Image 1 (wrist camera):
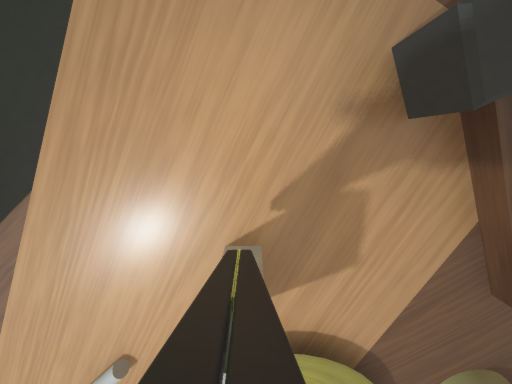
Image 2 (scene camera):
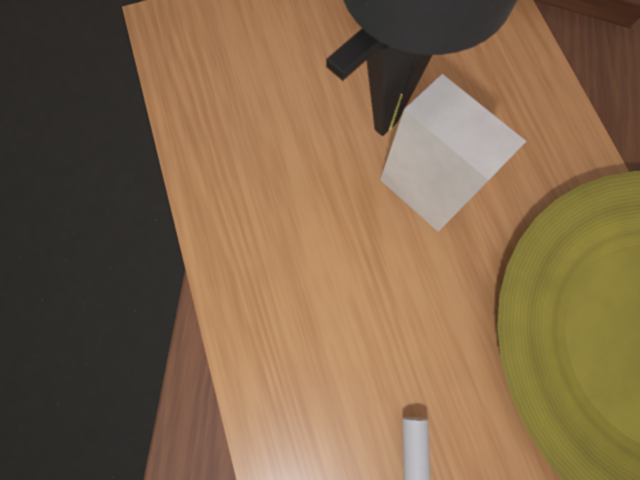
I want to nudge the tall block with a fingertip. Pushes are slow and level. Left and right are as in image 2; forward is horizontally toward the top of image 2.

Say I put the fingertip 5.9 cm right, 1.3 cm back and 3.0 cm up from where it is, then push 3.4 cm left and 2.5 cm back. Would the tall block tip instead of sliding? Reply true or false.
true
